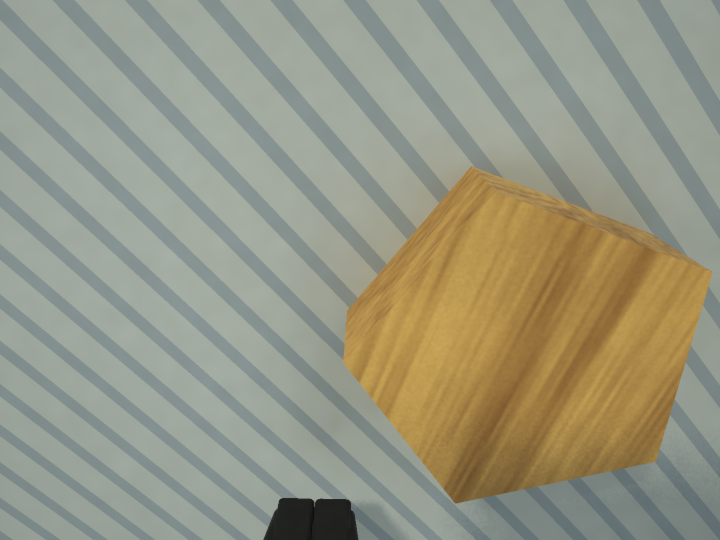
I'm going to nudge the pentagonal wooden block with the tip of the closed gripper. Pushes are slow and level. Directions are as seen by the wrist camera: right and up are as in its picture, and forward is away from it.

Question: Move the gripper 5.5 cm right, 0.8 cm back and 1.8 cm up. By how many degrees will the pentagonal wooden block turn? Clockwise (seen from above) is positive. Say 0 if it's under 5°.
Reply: -40
